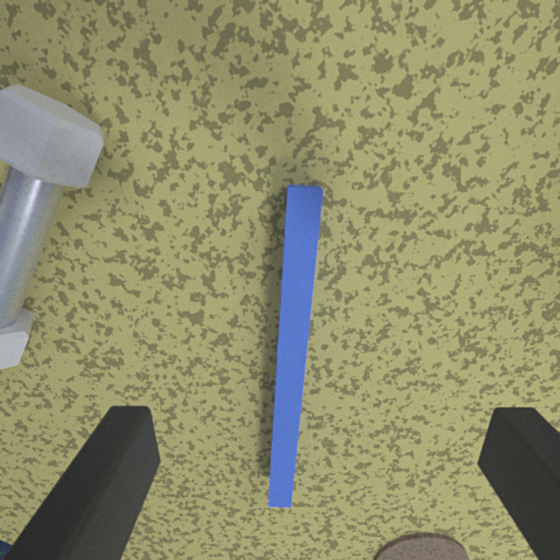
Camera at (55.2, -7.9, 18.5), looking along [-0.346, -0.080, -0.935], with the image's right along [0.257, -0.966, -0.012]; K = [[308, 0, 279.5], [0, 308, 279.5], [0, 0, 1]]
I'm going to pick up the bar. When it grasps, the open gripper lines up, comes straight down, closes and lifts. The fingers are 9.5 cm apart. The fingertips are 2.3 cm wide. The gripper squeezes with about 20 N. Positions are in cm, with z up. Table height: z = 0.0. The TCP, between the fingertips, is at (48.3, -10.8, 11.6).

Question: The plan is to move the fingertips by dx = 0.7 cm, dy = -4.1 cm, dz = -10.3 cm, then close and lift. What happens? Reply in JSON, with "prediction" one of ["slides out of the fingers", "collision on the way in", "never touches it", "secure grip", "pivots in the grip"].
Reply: {"prediction": "collision on the way in"}

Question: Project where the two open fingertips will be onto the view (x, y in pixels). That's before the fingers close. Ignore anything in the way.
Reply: (290, 299) and (447, 299)

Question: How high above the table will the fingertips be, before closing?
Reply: 1.3 cm
